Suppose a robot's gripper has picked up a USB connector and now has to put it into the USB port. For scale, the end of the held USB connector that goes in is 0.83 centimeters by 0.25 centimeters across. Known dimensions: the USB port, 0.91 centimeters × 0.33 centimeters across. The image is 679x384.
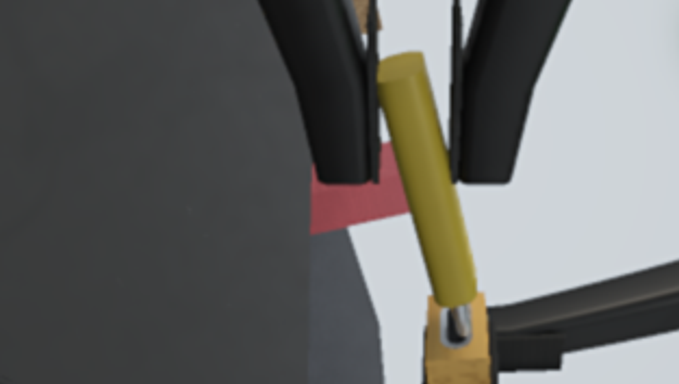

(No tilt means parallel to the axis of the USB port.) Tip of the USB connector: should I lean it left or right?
Left.
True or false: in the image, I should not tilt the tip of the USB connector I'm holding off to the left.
False
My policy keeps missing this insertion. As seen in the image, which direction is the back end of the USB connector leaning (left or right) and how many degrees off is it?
Left, 7 degrees
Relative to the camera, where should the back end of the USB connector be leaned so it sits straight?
Toward the camera
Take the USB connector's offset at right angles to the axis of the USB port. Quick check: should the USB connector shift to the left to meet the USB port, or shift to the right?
It should shift to the left.
